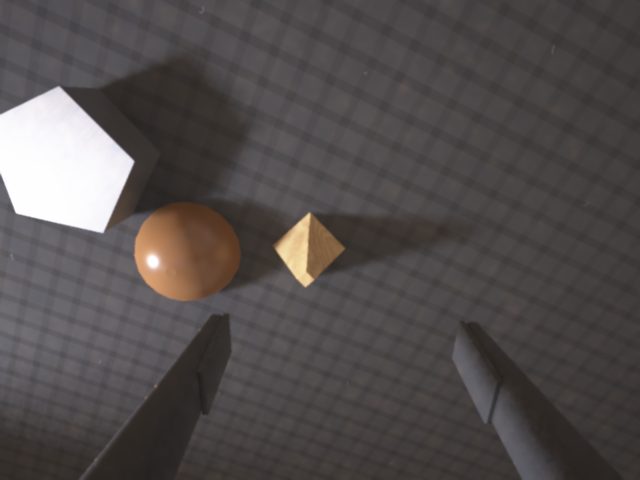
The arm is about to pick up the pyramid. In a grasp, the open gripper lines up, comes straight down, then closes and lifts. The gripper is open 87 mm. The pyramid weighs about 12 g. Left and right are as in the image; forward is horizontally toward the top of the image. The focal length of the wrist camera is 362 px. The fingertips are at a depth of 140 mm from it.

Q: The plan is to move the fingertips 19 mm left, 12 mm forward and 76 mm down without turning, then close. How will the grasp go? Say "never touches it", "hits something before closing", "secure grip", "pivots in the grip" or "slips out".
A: slips out
